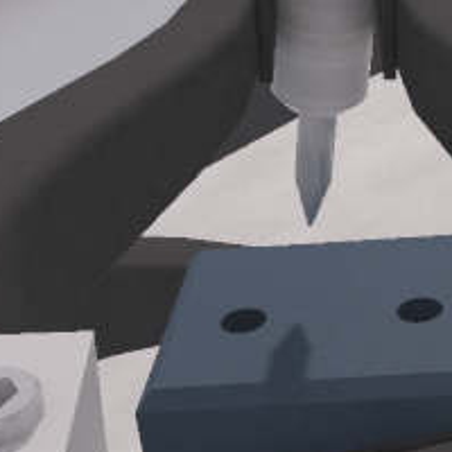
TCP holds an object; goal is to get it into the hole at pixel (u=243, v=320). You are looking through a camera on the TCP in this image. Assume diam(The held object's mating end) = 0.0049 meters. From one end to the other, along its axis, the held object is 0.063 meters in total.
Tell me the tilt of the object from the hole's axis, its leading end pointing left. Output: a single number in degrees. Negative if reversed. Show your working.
Leading end at [310, 224]
30 mm back along its center line: [324, 23]
If it were straight, that would be at [283, 13]
The difference has a component of 38.1 px right
At about 8.03 px/mm, that's 38.1 / 8.03 = 4.7 mm
Its rear end leans asin(4.7 / 30) = 9° that way, so its leading end points left
Final answer: 9
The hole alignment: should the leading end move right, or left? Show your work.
Leading end at [310, 224], hole at [243, 320]
Gap along the axis ≈ 10.2 mm
Pushed straight in, it lands at [318, 290]
Its miss has a component of 78.4 px right
Scale that way ≈ 7.53 px/mm
Offset = 78.4 / 7.53 = 10.4 mm
Final answer: Left
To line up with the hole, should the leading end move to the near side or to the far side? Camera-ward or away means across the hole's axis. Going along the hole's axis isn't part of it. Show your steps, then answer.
Leading end at [310, 224], hole at [243, 320]
Gap along the axis ≈ 10.2 mm
Pushed straight in, it lands at [318, 290]
Its miss has a component of 17.4 px to the far side
Scale that way ≈ 3.83 px/mm
Offset = 17.4 / 3.83 = 4.5 mm
Final answer: Near side
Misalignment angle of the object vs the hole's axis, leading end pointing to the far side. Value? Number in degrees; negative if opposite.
8
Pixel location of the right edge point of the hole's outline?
[266, 316]
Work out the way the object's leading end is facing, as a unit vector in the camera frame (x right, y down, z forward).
[-0.10, 0.89, 0.45]
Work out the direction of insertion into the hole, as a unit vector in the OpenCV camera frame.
[0.08, 0.93, 0.35]
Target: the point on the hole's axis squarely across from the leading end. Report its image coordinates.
[233, 252]
